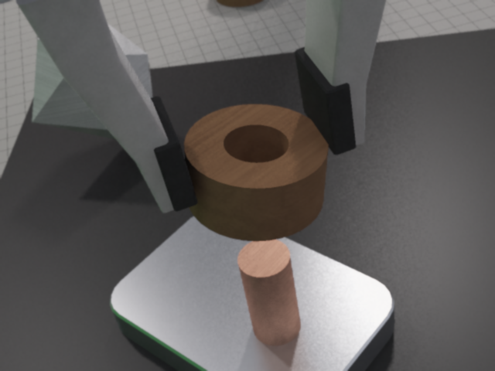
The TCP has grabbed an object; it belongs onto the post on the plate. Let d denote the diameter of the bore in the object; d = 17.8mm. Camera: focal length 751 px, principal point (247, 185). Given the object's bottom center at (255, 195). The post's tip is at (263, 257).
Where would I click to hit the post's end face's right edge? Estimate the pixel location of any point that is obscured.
(289, 252)

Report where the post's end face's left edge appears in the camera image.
(237, 262)

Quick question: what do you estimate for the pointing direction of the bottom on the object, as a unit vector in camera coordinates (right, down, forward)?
[-0.01, 0.78, 0.63]

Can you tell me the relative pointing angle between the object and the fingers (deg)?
11°

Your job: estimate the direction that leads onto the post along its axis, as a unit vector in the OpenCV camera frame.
[0.15, 0.75, 0.65]

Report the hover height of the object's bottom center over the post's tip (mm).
32.1 mm

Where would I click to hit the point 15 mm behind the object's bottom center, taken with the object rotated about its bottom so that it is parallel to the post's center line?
(247, 155)

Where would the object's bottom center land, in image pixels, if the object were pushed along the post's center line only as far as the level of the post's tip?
(269, 270)

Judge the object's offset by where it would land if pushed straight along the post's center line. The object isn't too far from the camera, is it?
No, it isn't.

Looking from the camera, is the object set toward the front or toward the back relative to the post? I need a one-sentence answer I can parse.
It is set toward the front.

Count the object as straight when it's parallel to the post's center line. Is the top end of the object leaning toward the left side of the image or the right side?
Right side

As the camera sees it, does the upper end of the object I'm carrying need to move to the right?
No
